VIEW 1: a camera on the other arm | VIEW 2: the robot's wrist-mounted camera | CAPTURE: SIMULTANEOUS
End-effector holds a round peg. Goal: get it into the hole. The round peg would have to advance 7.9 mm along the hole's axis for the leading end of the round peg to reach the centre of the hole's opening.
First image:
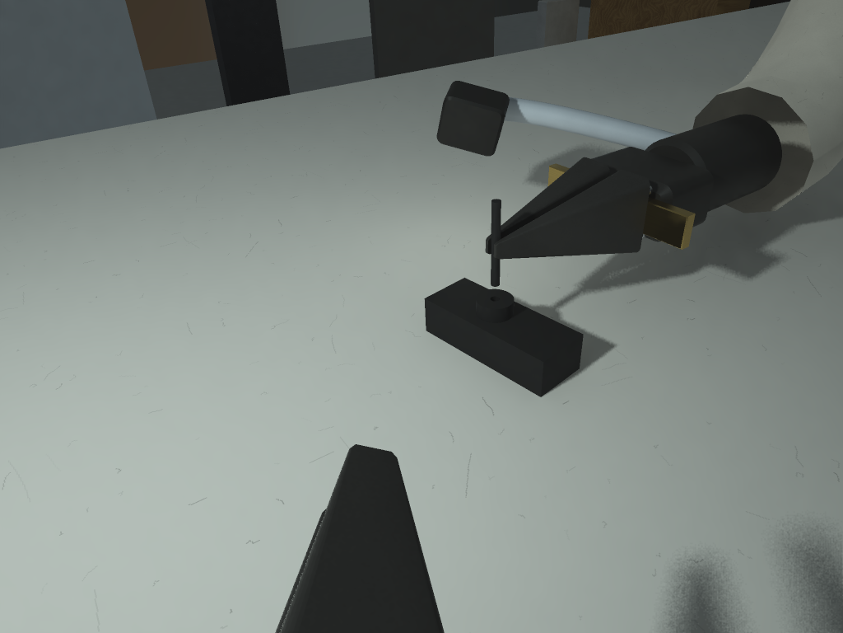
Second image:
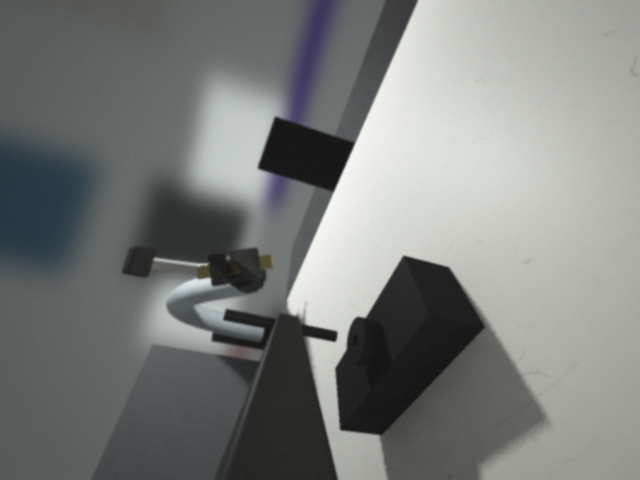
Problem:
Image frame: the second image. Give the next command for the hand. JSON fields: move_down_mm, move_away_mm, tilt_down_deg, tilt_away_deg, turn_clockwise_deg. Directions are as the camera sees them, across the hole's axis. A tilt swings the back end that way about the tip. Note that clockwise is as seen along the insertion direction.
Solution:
{"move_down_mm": 0.0, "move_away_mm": 0.0, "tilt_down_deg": 1, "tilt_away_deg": 0, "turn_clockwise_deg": 0}
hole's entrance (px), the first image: (494, 298)
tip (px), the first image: (495, 284)
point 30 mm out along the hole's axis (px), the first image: (496, 241)
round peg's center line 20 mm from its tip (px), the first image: (495, 245)
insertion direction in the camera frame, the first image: [0.04, 0.84, 0.54]
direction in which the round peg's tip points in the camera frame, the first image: [0.05, 0.84, 0.55]
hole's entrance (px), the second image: (355, 340)
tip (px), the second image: (335, 336)
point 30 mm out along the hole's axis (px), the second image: (278, 325)
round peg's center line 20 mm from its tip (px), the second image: (284, 326)
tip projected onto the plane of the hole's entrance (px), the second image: (355, 340)
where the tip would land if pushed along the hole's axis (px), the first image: (494, 298)
